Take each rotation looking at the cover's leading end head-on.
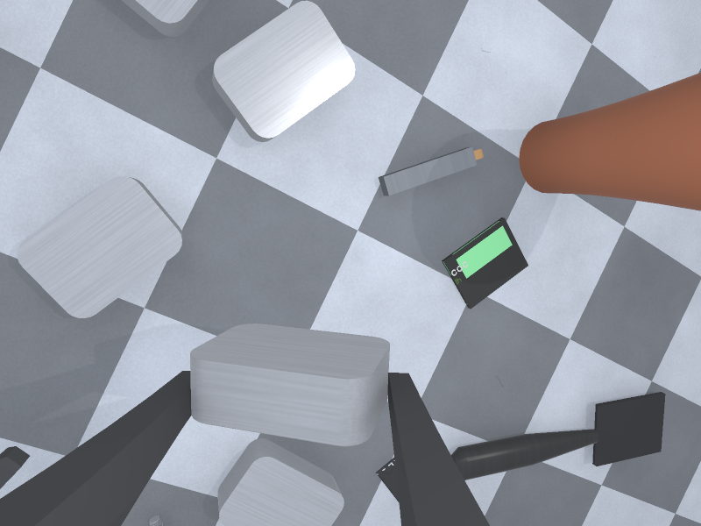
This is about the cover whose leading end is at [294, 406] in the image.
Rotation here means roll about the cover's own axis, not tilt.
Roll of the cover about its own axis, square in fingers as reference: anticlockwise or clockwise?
Anticlockwise
